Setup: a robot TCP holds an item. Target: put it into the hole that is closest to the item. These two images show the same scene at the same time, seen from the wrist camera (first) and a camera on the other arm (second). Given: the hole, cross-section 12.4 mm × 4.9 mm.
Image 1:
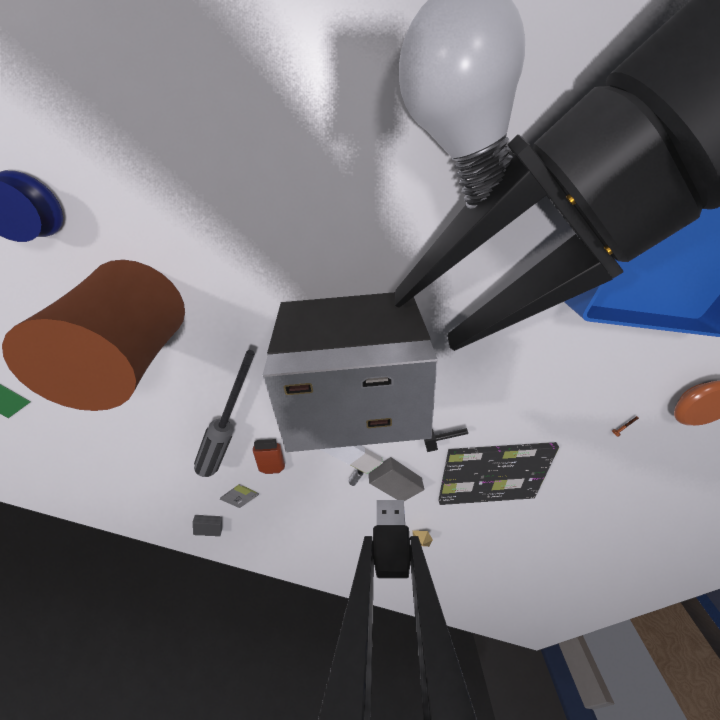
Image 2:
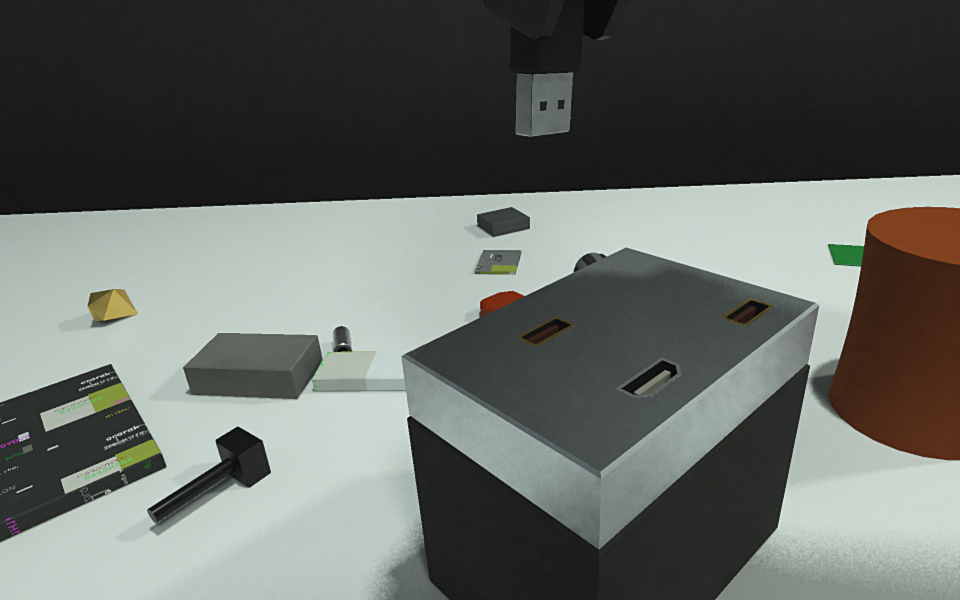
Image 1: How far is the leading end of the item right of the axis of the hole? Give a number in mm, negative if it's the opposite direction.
0

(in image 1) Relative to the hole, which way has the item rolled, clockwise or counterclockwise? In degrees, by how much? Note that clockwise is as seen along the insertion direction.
0°

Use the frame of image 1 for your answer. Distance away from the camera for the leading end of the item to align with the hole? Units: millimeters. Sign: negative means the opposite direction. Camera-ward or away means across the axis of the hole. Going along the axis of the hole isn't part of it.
0

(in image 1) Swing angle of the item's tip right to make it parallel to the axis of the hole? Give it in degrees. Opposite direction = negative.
-6

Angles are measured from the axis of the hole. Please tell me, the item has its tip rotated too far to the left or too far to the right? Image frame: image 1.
Too far to the right.

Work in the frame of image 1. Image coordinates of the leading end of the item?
(390, 502)

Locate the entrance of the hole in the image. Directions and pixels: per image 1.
(379, 423)

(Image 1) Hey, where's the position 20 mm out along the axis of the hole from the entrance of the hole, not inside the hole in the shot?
(383, 452)

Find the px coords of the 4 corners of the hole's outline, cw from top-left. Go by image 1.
(367, 421), (390, 419), (390, 425), (368, 427)

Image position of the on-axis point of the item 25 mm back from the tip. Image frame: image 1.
(392, 562)

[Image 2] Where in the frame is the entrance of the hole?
(546, 331)

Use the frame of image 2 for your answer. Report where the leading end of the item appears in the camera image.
(542, 132)

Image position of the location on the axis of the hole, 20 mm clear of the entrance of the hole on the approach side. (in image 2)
(544, 254)

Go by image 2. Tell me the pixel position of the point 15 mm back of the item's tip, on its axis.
(546, 55)

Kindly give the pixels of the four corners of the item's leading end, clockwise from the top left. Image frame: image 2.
(514, 134), (554, 129), (570, 131), (530, 136)

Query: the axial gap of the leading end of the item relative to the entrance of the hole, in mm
47 mm

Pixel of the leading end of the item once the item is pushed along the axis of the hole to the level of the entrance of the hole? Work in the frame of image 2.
(546, 331)

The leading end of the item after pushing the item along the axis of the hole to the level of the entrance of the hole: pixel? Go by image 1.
(379, 423)

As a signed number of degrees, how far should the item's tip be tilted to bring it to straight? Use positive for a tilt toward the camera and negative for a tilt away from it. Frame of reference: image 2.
-4°

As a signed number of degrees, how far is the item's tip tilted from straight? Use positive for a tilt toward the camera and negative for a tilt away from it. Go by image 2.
+4°
